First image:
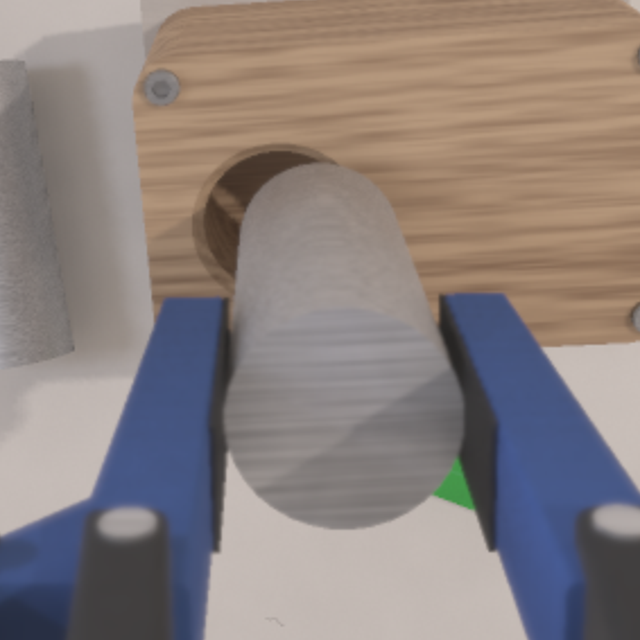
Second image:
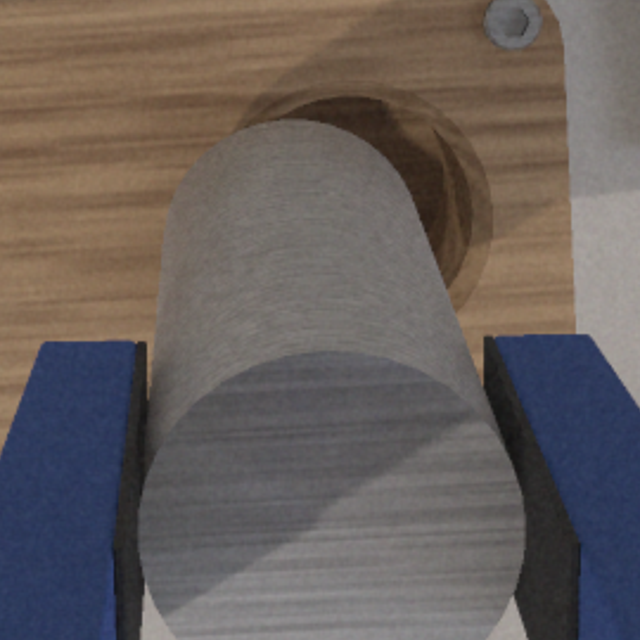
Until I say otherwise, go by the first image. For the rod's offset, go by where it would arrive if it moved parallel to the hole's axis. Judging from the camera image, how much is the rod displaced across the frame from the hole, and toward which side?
6.7 mm toward the right
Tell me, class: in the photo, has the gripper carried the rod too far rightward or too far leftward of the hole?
It has carried it too far rightward.
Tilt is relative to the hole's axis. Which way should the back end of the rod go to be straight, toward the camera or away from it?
Away from the camera, by 5.3°.
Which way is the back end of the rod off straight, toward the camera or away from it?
Toward the camera, by 5.3°.
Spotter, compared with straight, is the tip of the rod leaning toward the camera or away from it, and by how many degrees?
Away from the camera, 5.3°
